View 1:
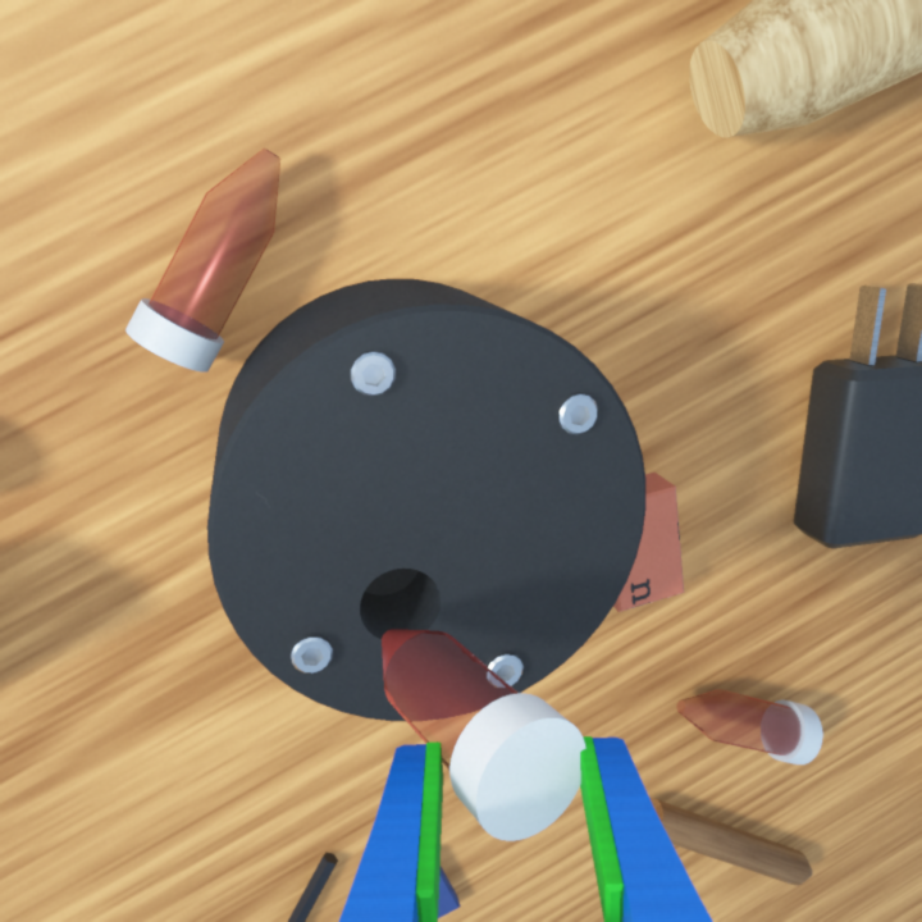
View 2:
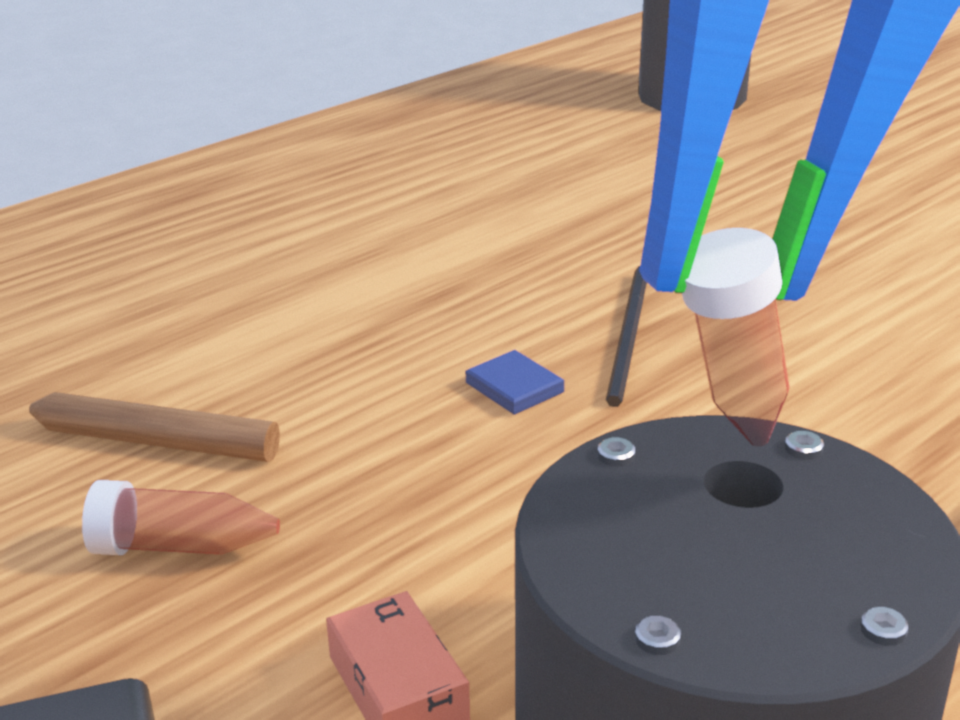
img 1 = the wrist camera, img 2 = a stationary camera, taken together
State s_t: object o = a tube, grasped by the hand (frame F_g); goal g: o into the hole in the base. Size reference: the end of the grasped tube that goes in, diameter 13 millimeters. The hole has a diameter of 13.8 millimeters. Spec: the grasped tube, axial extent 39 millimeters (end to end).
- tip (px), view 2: (759, 440)
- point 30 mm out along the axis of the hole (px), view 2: (759, 335)
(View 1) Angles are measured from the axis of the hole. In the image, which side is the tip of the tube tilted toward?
Left
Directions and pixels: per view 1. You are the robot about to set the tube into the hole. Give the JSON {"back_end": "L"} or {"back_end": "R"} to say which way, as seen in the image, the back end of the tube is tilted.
{"back_end": "R"}
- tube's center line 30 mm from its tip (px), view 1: (490, 737)
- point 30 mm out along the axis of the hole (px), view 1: (440, 713)
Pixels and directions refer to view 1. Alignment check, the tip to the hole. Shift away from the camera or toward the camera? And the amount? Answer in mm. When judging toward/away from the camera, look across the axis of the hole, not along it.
toward, 0.6 mm
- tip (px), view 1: (391, 638)
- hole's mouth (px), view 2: (743, 483)
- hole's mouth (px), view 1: (400, 605)
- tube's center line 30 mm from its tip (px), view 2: (734, 304)
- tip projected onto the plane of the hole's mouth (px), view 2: (755, 476)
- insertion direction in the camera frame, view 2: [0.02, 0.86, 0.51]
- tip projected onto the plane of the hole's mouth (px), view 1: (383, 615)
